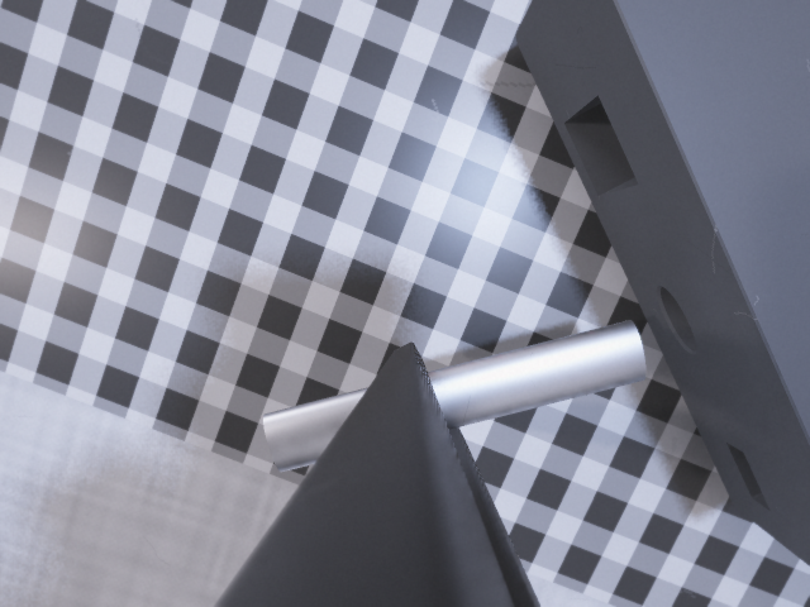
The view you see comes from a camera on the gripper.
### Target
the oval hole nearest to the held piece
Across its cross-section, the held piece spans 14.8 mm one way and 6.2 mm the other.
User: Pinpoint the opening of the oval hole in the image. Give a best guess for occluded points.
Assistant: [676, 320]
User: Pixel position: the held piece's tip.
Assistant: [636, 350]
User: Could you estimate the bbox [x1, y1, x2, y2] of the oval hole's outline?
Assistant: [658, 288, 694, 352]
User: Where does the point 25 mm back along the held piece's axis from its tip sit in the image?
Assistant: [531, 377]
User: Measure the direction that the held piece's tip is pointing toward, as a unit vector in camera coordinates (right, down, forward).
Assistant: [0.97, -0.25, -0.03]
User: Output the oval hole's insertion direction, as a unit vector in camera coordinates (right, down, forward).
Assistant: [0.89, -0.46, -0.06]
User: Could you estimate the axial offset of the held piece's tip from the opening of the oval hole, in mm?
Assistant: 11.4
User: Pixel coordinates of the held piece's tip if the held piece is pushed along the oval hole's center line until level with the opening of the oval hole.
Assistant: [682, 327]
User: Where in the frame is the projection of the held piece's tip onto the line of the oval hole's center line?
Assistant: [630, 342]
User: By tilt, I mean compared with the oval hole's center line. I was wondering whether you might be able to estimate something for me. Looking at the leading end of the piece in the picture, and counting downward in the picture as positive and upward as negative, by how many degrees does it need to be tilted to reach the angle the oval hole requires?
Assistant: -12°
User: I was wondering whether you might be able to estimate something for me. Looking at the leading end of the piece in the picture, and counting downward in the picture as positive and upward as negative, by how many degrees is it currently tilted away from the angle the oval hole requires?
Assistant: +12°
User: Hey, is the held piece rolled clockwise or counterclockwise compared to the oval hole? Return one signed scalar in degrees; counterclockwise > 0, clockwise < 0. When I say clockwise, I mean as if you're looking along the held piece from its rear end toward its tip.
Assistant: -1
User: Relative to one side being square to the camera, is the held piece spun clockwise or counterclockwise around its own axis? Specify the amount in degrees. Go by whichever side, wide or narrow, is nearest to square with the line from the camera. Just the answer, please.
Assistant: 21° clockwise
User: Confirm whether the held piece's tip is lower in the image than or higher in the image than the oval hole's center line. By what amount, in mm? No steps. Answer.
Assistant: 2.1 mm lower
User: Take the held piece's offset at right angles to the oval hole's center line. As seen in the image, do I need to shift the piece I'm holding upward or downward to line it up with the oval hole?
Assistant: upward
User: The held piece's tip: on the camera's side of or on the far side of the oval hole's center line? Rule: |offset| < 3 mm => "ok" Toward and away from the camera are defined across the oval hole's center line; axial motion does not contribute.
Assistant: ok
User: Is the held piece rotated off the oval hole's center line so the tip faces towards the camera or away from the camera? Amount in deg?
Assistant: 6° away
